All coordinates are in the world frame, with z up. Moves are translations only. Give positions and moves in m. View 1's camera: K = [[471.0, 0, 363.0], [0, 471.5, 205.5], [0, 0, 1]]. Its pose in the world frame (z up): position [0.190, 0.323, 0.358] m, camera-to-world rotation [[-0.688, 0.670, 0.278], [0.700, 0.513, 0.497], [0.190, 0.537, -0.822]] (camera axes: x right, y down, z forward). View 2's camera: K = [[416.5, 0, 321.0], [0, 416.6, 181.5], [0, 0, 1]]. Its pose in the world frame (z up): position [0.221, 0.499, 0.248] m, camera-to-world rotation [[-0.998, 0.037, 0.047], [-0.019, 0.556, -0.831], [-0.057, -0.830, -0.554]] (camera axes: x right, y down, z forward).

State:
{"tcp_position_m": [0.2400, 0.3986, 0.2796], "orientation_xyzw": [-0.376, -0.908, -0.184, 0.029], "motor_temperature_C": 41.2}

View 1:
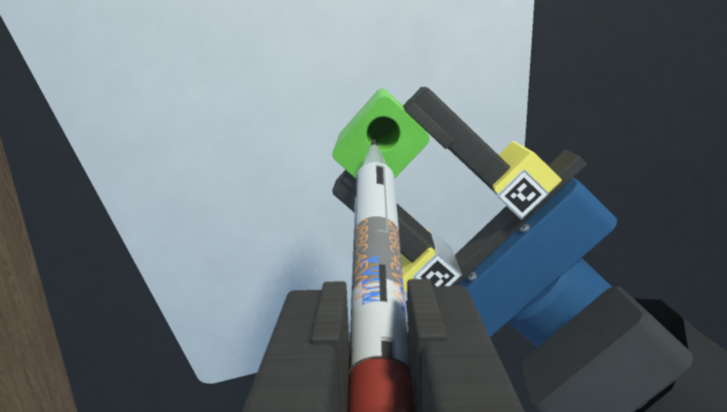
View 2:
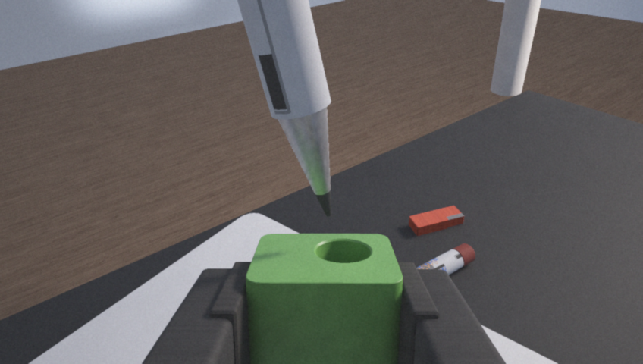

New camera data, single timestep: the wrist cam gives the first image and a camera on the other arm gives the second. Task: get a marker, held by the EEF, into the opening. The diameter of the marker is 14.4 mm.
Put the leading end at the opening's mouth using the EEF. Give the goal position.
[0.2365, 0.4035, 0.2714]
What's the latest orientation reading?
[-0.376, -0.908, -0.184, 0.029]
